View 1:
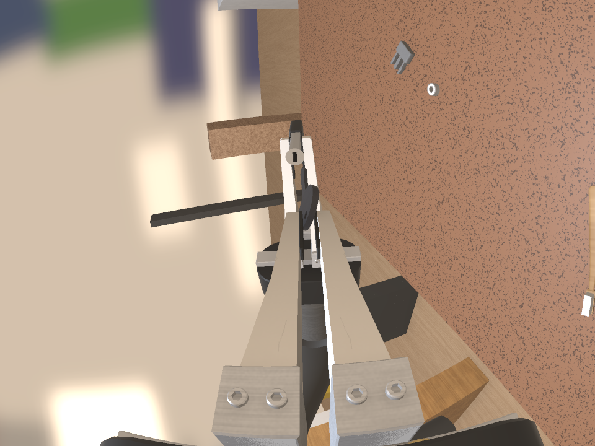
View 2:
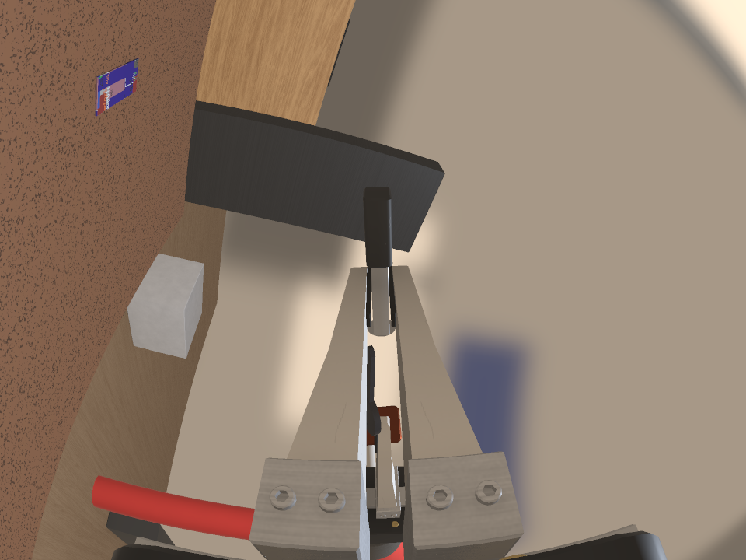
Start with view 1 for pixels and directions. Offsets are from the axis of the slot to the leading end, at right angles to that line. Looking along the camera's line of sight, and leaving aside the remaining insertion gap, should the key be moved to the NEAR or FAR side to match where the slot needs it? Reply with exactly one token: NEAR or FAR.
NEAR

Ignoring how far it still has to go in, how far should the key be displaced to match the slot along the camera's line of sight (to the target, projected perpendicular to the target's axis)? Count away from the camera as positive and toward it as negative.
-5.3 mm

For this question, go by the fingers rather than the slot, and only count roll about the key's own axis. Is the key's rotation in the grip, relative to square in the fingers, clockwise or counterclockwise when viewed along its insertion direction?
Clockwise

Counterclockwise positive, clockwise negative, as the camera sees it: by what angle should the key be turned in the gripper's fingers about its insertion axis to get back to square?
22°

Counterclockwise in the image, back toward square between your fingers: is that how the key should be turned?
Yes

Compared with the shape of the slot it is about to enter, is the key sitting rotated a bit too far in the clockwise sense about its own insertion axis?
Yes

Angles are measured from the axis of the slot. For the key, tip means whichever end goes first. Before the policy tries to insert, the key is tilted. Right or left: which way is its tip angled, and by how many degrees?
Left, 4 degrees

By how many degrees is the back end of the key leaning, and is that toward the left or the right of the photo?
4°, toward the right.

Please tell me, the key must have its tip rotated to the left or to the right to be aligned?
To the right.

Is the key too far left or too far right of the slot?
right

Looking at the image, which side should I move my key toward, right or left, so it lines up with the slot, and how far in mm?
Left, 5.7 mm
